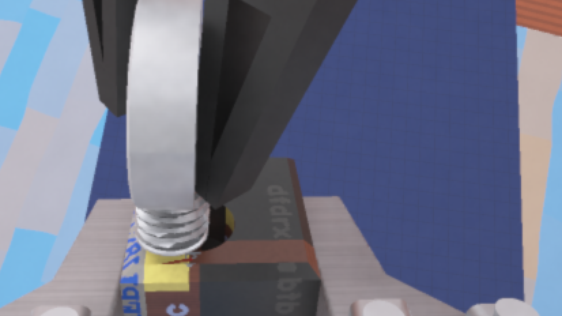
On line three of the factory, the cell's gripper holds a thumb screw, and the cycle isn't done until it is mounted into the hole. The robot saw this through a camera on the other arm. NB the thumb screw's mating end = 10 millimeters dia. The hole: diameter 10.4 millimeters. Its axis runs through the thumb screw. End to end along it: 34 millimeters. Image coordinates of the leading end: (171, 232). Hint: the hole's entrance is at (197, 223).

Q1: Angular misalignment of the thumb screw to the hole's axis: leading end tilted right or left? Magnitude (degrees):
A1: 3° left
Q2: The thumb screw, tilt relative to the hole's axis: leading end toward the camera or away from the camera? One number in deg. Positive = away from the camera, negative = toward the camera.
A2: -6
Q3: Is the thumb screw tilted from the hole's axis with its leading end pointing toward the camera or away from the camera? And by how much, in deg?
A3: 6° toward
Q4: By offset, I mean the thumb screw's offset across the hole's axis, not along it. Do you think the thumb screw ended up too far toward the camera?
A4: Yes
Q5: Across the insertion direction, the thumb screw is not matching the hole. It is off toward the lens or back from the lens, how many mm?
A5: Toward the lens, 3 mm.
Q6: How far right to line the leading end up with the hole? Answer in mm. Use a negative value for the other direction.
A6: +4
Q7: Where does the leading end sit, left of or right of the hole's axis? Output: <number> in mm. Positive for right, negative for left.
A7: -4
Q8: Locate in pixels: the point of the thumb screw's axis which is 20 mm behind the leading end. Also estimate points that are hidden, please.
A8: (173, 96)
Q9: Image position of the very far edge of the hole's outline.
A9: (195, 198)
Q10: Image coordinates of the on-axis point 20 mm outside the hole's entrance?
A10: (194, 101)
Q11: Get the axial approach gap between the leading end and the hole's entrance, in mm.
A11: 1
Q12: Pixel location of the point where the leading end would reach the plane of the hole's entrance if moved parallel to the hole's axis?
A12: (172, 240)
